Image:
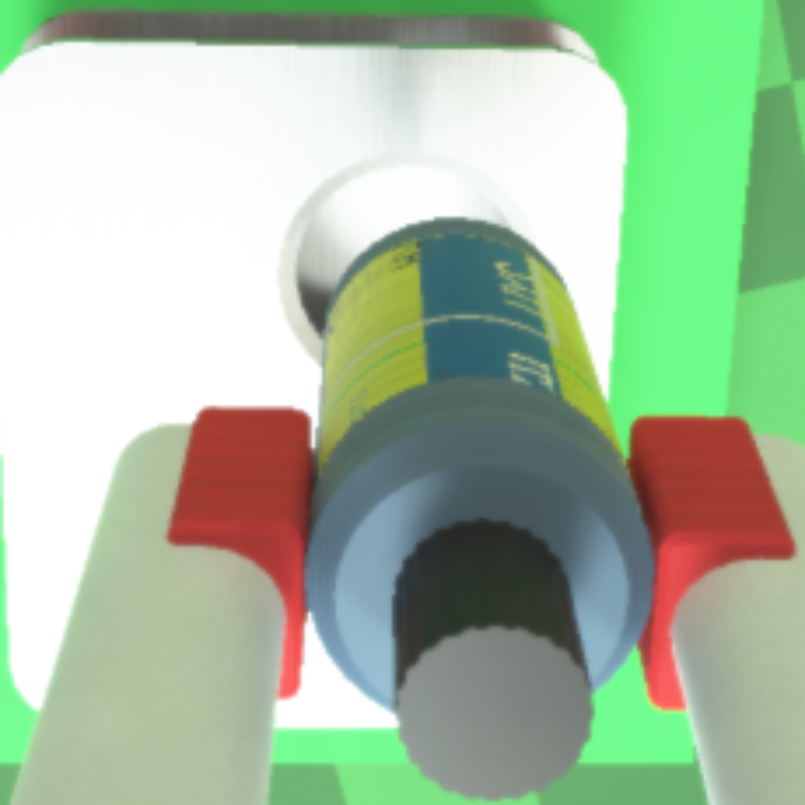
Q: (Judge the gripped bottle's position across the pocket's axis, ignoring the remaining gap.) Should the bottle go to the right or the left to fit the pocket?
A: It should go to the left.

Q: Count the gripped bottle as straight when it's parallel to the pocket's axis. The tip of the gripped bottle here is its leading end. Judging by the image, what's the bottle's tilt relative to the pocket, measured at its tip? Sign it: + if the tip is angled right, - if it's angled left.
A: 2°

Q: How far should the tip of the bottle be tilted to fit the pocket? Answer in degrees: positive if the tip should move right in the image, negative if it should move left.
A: -2°

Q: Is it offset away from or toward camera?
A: Toward

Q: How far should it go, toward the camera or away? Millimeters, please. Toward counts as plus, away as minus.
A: -5 mm

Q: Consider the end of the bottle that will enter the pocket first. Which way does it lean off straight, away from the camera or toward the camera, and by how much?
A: Away from the camera, 2°
